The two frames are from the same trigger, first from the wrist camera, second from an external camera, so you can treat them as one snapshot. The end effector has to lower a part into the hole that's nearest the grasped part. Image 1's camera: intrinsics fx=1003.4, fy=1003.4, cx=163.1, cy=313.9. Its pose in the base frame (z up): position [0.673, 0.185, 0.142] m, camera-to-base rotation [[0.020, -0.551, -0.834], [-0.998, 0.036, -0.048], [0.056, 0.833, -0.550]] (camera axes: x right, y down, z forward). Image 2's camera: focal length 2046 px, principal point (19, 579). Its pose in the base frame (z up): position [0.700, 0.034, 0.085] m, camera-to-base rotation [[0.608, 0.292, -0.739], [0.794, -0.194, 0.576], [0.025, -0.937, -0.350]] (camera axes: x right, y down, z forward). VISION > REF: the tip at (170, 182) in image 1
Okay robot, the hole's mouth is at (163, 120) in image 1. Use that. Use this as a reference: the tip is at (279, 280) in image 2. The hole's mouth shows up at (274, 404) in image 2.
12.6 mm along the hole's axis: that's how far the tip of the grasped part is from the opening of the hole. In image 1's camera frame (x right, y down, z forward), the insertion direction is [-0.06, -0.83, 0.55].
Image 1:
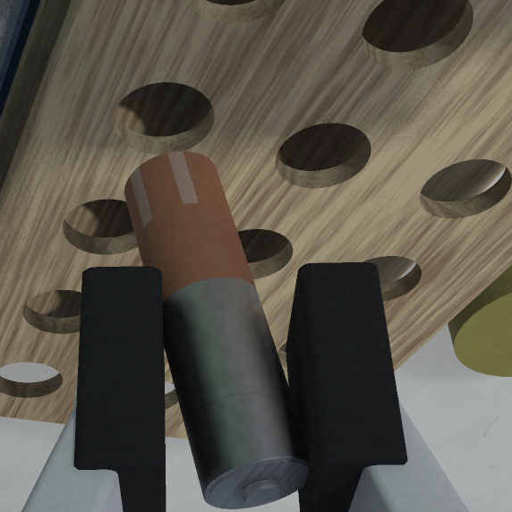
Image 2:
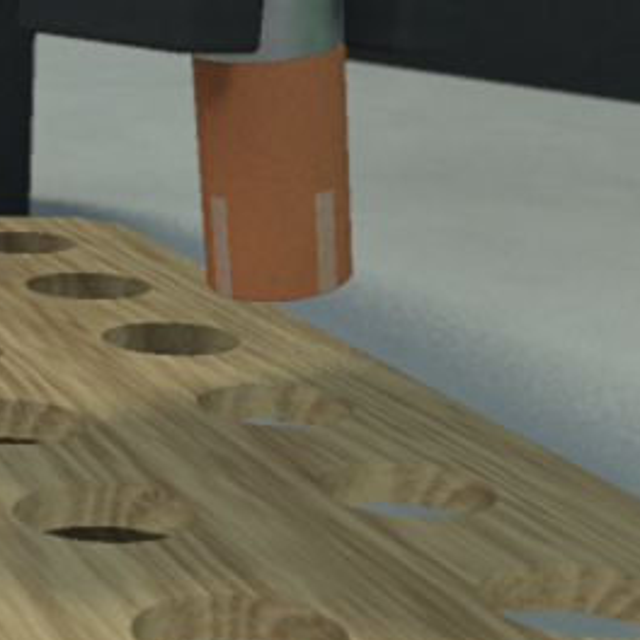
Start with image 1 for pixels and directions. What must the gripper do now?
Tilt the part's tail end 9 degrees to the left, pivoting on its tip. Then push it straight in.
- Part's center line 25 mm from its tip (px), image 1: (211, 319)
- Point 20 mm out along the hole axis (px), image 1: (171, 220)
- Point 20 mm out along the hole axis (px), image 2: (289, 206)
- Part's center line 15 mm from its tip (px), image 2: (271, 130)
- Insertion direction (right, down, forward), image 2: [-0.02, 0.94, 0.35]
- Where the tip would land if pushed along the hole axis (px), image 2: (270, 404)
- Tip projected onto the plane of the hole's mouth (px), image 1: (165, 121)
